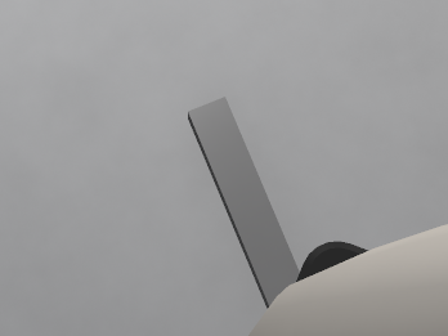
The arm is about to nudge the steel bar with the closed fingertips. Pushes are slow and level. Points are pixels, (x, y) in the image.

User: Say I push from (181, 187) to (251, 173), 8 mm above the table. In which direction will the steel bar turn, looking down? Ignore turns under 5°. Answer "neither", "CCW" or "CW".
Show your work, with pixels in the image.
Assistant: In the image, it goes mostly right.
The center of mass is at (247, 205).
The push's line passes above the center of mass.
Pushing right, above the center of mass, turns it clockwise.
Answer: CW
